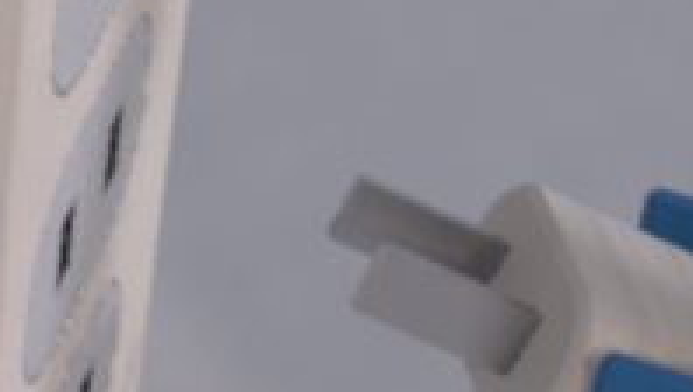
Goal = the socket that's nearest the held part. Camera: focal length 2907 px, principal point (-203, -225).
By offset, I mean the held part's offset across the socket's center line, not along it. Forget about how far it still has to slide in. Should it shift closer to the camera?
Yes
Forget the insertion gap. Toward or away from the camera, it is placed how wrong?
Too far away from the camera
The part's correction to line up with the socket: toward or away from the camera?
Toward
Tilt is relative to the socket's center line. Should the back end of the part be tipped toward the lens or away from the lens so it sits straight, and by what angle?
Toward the lens, 25.1°
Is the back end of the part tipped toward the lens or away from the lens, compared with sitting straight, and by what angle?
Away from the lens, 25.1°
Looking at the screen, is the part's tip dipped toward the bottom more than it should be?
No
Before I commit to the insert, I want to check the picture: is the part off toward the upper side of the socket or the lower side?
It's off toward the upper side in the picture.
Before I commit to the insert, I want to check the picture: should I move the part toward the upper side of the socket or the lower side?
Move it toward the lower side in the picture.
